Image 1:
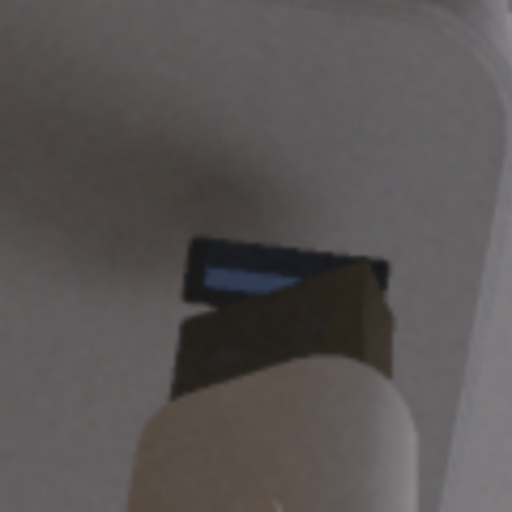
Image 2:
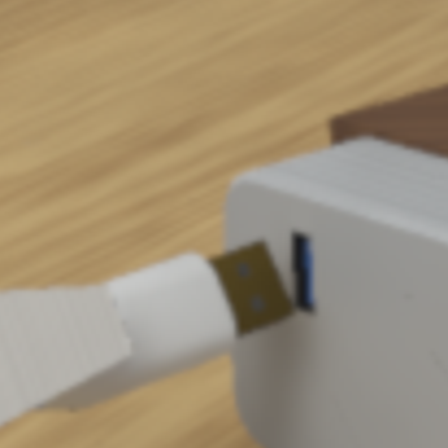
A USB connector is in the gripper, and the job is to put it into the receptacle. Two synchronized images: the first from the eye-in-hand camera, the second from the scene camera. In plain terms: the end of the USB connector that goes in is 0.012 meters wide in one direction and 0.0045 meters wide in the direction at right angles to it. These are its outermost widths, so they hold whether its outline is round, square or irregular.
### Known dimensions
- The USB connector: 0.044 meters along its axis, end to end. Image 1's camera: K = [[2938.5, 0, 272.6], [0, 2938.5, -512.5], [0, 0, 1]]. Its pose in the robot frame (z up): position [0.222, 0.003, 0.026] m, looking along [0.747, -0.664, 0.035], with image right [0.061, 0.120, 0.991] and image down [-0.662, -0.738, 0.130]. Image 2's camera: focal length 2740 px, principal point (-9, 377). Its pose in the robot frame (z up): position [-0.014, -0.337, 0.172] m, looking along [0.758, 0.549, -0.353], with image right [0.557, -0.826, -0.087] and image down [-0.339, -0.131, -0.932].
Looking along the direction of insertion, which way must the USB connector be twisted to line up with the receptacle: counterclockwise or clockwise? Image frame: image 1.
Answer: clockwise
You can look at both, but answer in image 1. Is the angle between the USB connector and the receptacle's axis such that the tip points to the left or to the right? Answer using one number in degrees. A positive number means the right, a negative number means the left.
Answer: 3
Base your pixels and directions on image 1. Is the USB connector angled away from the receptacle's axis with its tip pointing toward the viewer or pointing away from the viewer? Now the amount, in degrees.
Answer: 1° away
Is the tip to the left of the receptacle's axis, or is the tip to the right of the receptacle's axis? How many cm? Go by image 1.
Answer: 0.01 cm right
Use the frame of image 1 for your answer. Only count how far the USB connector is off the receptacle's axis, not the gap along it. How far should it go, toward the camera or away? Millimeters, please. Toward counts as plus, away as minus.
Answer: -0.8 mm
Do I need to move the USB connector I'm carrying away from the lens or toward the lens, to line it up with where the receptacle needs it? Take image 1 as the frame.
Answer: I need to move it away from the lens.
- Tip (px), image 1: (287, 318)
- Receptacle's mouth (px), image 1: (285, 281)
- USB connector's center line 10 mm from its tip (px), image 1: (277, 421)
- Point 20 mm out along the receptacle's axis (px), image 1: (283, 496)
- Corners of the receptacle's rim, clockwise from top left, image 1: (190, 235), (392, 260), (380, 327), (180, 302)
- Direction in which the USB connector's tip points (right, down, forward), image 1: [0.06, -0.31, 0.95]
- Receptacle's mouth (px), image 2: (302, 272)
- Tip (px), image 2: (273, 279)
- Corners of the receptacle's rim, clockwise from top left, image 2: (290, 229), (311, 236), (315, 316), (294, 308)
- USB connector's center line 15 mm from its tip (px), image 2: (192, 309)
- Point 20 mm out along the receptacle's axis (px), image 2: (195, 307)
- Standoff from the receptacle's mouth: 0.49 cm
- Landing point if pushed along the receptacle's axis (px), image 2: (299, 271)
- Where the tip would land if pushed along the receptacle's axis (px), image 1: (287, 270)
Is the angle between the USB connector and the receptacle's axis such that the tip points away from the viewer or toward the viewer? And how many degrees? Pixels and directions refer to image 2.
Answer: 2° toward
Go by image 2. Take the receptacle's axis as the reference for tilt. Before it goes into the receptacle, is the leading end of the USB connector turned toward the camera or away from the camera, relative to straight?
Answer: toward
